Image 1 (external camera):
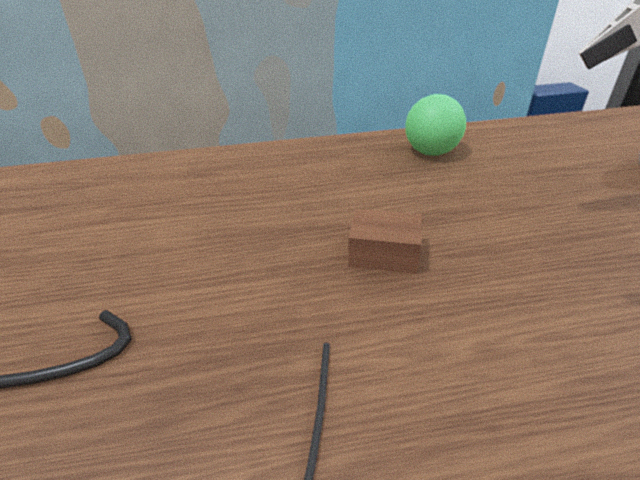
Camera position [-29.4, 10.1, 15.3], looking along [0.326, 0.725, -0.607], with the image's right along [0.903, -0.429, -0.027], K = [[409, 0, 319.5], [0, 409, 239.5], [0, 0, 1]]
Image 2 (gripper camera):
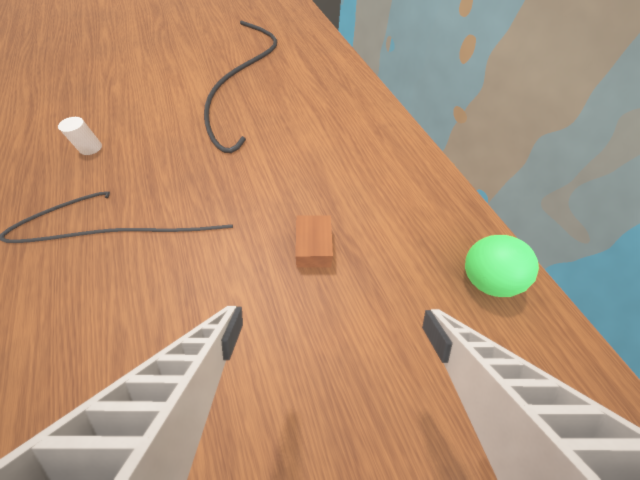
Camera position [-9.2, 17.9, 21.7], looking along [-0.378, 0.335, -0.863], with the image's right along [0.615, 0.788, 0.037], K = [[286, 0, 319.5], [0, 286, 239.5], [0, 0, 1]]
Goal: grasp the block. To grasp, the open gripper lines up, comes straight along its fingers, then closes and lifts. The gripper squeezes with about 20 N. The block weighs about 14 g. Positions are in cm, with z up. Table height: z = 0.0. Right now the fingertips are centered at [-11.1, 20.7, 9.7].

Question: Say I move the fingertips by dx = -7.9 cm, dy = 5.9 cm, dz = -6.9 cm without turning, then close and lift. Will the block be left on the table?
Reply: Yes.

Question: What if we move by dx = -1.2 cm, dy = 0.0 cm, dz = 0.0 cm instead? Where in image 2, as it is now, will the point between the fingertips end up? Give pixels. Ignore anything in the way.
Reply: [315, 294]

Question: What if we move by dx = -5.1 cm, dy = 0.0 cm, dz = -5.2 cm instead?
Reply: [277, 276]

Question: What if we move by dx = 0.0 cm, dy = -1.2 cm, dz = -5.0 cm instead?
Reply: [309, 354]
